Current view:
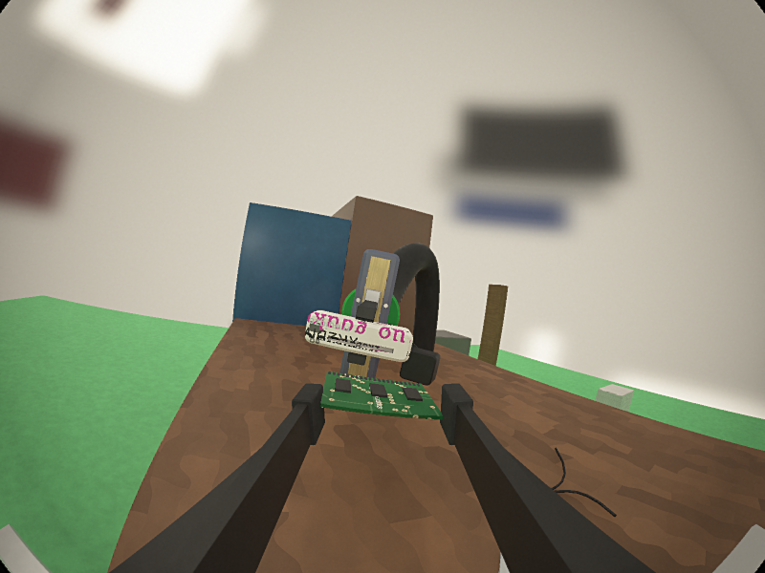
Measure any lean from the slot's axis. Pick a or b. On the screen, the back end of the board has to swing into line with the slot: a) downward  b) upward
b

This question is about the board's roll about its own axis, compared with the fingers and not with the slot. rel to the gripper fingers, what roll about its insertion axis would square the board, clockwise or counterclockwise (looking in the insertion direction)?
counterclockwise

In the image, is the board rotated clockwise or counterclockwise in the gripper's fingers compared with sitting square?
clockwise

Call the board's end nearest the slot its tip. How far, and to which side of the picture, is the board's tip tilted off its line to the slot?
6.8° to the left

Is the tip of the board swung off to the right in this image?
No.

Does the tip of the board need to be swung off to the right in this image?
Yes.

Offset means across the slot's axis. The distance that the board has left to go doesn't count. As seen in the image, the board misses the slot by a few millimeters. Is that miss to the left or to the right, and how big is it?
To the right, 11 mm

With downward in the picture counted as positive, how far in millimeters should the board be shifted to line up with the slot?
-3 mm
